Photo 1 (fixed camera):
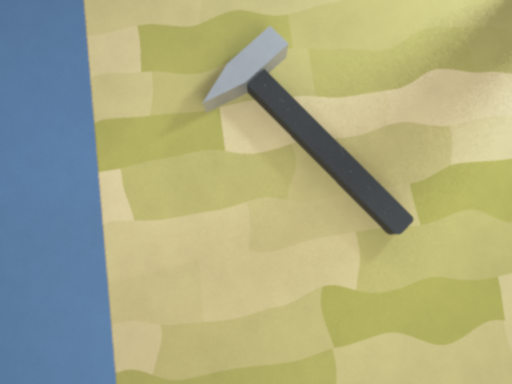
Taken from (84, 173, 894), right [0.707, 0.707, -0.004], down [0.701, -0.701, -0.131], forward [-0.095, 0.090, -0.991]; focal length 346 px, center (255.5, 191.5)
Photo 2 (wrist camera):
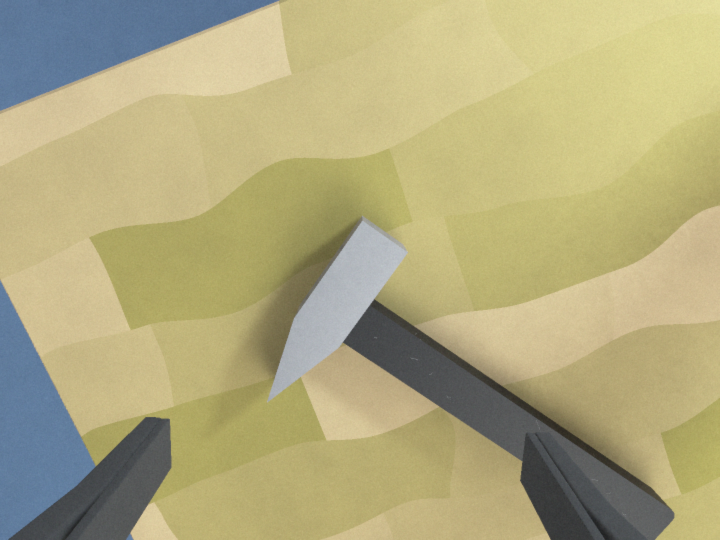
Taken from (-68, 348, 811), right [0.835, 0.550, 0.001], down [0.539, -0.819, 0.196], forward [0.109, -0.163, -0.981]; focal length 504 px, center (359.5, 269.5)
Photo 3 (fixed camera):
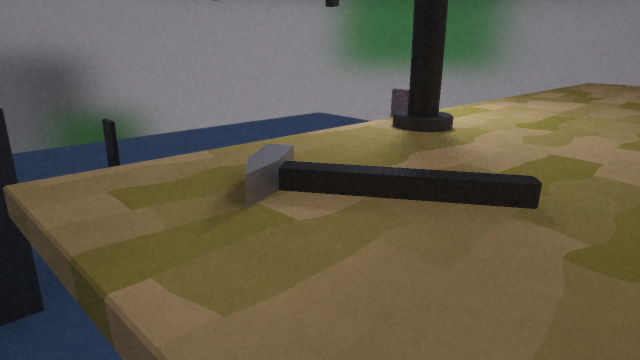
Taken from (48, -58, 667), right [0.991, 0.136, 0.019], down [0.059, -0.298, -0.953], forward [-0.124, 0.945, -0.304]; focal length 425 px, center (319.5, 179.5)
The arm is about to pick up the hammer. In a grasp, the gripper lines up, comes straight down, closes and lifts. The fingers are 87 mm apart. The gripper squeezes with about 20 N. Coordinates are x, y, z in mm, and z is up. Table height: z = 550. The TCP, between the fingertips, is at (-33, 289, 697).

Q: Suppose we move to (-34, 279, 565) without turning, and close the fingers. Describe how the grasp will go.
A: It's held firmly, and lifts cleanly.

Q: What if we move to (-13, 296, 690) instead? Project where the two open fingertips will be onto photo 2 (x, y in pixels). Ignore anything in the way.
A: (262, 445) and (590, 458)

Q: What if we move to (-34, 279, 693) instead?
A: (155, 461) and (490, 474)

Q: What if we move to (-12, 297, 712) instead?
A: (250, 500) and (642, 514)

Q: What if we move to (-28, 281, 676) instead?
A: (199, 433) and (497, 445)
